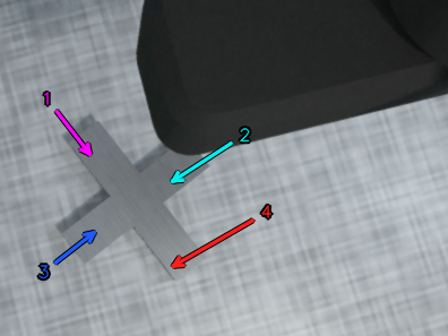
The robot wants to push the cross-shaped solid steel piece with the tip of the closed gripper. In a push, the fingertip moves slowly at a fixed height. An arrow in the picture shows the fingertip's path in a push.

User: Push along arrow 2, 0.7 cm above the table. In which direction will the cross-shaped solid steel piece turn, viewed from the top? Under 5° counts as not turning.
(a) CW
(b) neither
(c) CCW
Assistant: b
